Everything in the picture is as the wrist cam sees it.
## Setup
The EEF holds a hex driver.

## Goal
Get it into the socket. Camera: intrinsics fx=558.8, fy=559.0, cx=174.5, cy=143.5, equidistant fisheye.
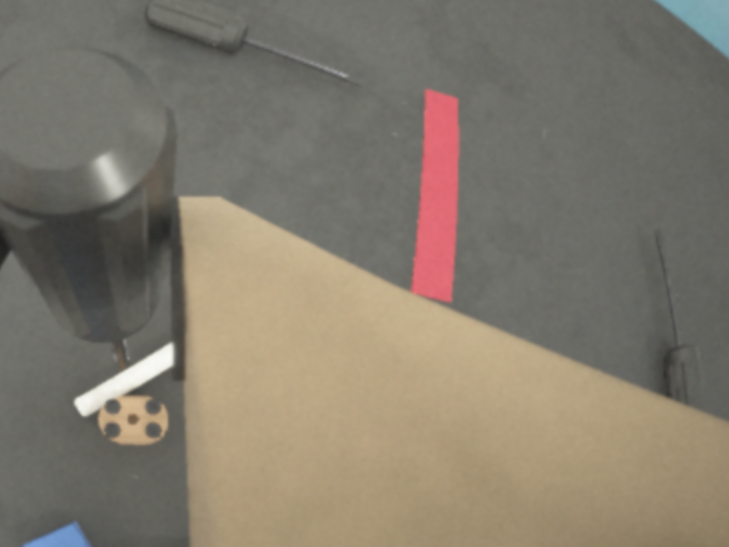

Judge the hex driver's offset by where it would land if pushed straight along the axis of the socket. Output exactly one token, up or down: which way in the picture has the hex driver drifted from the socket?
up
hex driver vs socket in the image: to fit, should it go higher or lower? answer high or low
low
